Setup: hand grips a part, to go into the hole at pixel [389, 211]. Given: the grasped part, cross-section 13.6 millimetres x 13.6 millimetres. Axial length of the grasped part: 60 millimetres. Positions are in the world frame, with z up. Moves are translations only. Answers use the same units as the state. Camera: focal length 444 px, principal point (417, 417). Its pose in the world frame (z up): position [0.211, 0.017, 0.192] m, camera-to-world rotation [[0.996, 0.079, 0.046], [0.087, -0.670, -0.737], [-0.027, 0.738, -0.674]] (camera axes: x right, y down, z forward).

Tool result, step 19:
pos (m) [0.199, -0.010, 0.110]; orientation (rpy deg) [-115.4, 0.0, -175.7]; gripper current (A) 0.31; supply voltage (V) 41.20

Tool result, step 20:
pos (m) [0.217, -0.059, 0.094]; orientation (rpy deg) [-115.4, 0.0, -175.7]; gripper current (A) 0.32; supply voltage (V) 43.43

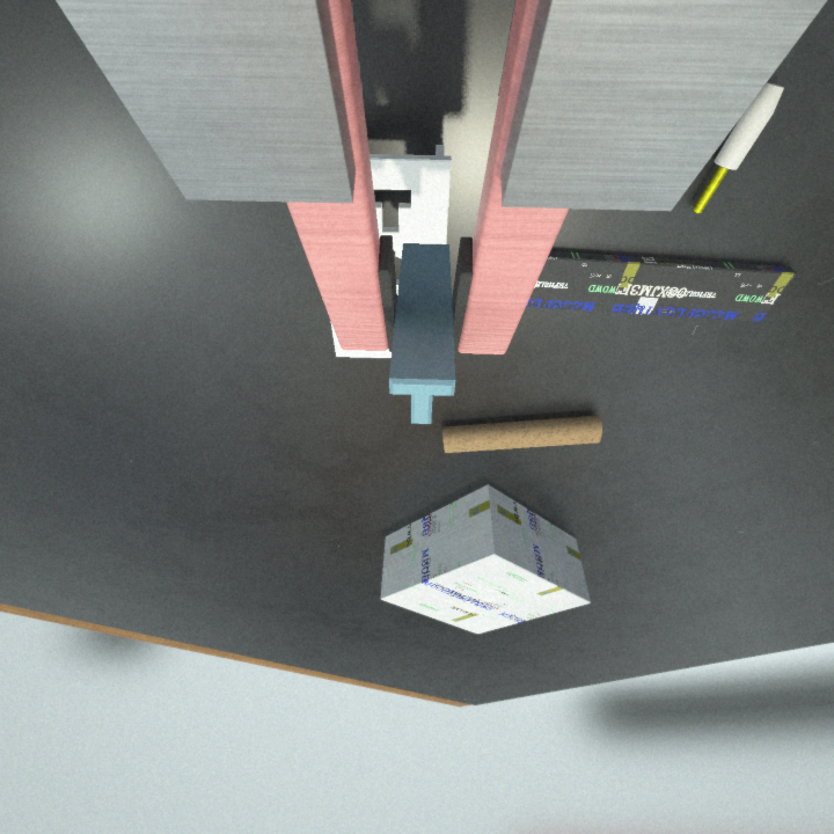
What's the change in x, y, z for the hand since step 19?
[0.018, -0.049, -0.016]
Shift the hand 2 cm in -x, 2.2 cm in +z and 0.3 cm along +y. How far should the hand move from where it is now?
[-0.020, 0.003, 0.022]
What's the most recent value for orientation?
[-115.4, 0.0, -175.7]
